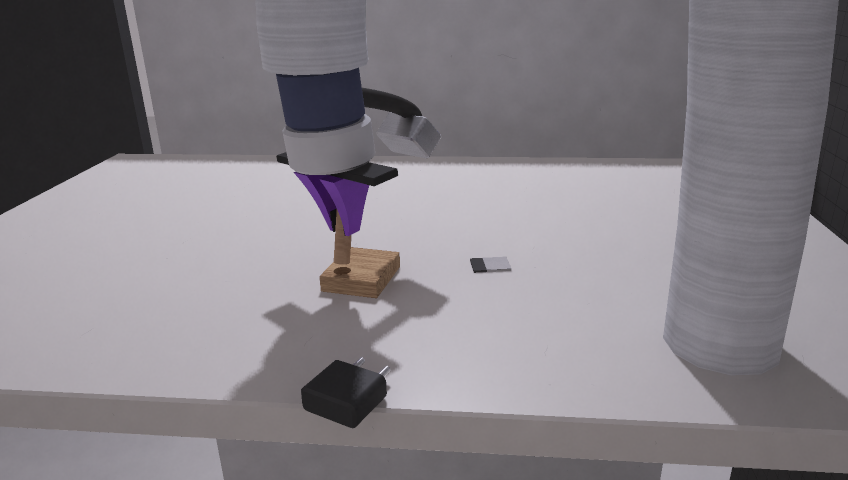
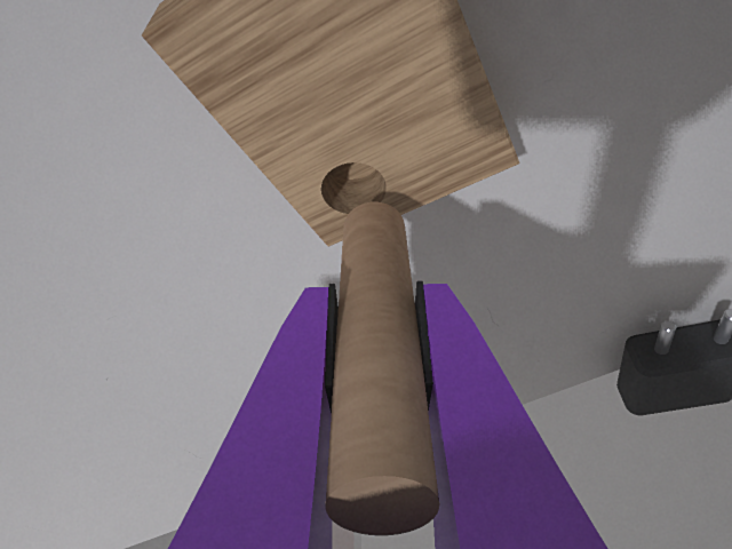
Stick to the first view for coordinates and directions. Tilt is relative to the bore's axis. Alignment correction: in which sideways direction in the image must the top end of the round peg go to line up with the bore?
Left
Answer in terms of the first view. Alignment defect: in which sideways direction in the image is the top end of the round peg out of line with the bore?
Right
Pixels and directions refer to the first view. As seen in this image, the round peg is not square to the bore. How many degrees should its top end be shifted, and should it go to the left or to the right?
8 degrees, to the left
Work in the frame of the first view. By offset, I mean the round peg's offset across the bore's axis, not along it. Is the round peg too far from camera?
No
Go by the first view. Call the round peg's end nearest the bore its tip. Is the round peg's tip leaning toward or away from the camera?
It's leaning toward the camera.
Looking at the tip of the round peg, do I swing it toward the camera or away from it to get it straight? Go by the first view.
Away
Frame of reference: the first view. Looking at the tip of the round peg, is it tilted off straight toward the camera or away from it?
Toward
